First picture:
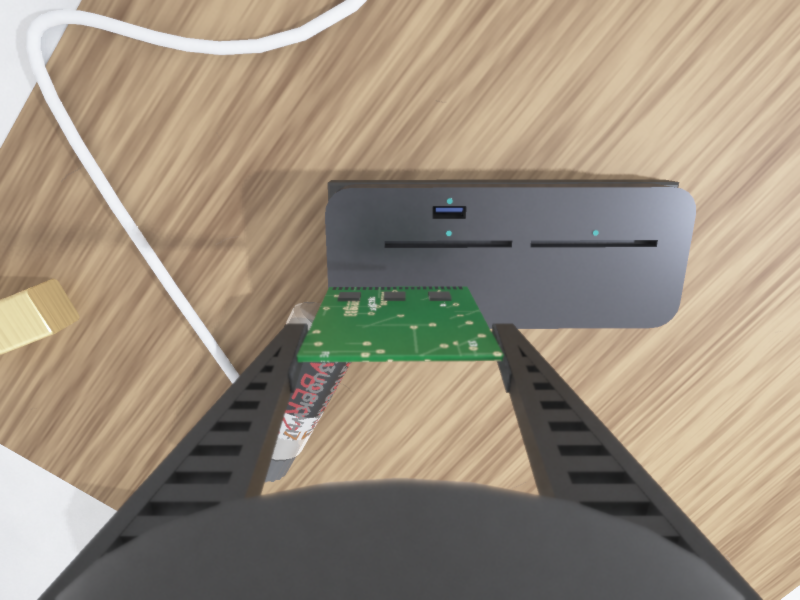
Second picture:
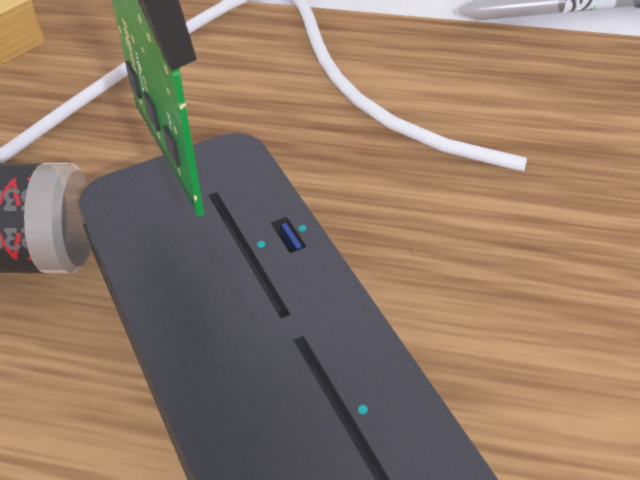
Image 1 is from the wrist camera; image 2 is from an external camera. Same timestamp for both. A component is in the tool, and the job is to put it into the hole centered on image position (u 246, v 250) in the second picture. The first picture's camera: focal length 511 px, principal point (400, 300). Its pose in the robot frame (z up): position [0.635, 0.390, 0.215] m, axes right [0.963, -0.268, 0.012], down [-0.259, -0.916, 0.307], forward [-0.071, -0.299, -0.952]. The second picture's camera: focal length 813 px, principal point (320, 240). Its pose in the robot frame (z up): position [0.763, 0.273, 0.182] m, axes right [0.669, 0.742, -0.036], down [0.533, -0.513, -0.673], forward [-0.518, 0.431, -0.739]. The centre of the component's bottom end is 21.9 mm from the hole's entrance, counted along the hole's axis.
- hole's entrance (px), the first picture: (448, 244)
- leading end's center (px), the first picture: (398, 288)
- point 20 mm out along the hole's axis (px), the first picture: (454, 256)
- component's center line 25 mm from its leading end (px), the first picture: (399, 311)
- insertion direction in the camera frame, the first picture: [-0.01, -0.31, 0.95]
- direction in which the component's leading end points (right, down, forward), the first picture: [-0.01, -0.28, 0.96]
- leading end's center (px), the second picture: (167, 156)
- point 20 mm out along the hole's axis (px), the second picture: (237, 194)
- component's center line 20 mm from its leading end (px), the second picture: (154, 90)
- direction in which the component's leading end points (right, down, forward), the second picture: [0.01, 0.68, 0.73]
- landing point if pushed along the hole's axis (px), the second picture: (181, 218)
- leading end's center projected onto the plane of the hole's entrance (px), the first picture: (397, 272)
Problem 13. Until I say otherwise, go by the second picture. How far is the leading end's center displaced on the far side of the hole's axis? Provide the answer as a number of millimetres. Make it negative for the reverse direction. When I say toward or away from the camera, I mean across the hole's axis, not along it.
16
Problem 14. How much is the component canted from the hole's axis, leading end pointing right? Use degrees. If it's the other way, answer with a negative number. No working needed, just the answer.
-1
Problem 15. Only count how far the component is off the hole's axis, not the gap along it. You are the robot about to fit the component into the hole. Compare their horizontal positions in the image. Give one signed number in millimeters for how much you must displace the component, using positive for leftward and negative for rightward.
-15 mm
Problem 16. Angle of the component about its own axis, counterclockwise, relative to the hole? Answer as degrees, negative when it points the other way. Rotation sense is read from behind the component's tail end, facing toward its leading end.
0
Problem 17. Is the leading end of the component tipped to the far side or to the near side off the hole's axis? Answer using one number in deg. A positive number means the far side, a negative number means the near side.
0
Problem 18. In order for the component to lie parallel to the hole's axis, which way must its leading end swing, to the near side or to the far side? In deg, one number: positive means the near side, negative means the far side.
0
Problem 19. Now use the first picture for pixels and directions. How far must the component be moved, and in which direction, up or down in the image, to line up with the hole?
11 mm up
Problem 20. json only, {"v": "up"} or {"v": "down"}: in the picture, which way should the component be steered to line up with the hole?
{"v": "up"}
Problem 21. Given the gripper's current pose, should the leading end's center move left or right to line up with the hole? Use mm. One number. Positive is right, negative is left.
19
